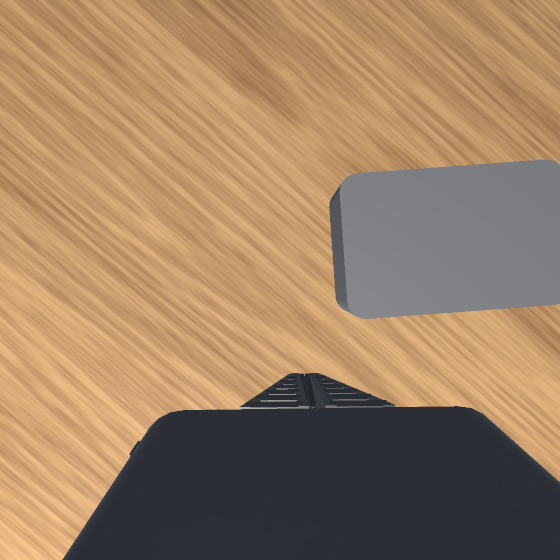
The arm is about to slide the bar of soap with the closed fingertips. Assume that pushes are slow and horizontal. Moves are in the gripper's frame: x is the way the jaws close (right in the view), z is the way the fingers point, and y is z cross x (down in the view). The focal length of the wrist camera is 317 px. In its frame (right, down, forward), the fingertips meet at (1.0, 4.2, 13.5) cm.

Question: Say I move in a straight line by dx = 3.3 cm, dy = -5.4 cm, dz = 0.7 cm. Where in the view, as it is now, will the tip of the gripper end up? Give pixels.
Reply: (381, 251)

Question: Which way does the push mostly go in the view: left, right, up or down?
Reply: up

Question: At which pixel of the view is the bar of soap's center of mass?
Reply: (439, 242)

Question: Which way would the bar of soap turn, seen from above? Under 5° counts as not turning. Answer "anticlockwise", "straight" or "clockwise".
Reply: clockwise

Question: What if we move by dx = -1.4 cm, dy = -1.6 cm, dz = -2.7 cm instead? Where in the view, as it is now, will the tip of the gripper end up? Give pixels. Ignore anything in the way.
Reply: (269, 372)
